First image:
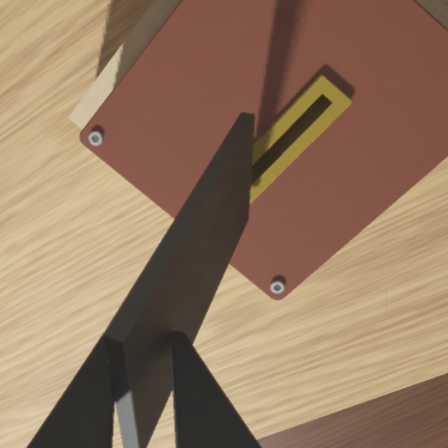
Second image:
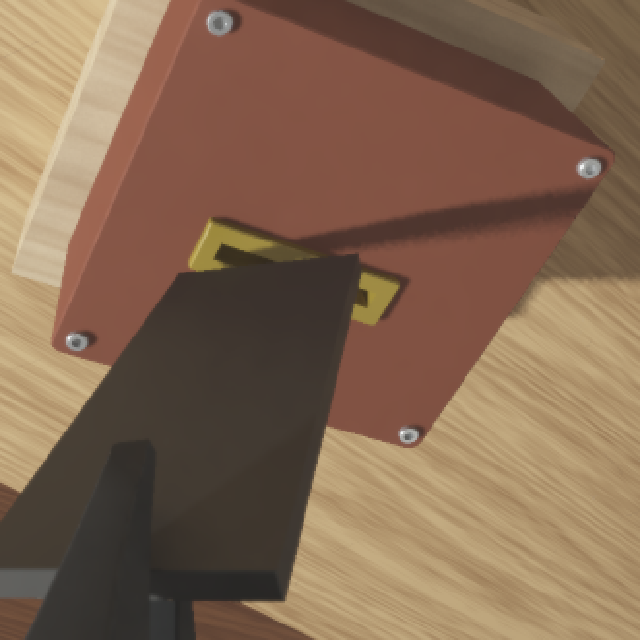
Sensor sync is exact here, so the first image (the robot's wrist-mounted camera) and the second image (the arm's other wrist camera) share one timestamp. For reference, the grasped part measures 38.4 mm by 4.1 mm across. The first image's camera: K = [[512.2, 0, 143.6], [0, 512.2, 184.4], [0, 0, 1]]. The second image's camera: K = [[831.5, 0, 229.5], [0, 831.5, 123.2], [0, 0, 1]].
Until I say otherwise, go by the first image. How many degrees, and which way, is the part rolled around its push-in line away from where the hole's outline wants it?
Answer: 37° counterclockwise.
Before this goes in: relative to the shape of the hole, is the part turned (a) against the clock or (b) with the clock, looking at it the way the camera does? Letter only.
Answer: a
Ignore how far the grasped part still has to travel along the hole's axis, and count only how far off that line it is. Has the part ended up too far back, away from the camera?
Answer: Yes
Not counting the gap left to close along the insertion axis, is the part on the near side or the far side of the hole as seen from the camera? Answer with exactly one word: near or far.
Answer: far
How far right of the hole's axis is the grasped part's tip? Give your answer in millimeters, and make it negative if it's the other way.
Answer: -12
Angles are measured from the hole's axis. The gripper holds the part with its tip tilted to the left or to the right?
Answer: The tip is tilted to the right.
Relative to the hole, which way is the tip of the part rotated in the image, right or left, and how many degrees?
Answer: Right, 17 degrees
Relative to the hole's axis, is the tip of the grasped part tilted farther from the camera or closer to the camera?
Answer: closer
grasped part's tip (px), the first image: (245, 168)
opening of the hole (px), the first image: (282, 144)
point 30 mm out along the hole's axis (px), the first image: (289, 174)
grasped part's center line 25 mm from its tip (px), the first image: (220, 217)
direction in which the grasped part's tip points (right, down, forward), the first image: [0.42, -0.55, 0.73]
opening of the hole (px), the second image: (296, 276)
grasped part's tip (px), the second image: (268, 271)
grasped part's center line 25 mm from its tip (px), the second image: (239, 330)
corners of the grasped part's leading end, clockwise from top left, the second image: (179, 272), (358, 252), (362, 271), (183, 289)
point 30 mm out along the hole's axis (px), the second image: (320, 369)
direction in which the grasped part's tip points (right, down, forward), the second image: [0.25, -0.25, 0.94]
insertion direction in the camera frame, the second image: [-0.08, -0.43, 0.90]
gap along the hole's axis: 11 mm
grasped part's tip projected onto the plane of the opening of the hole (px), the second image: (262, 242)
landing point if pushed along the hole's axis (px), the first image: (245, 158)
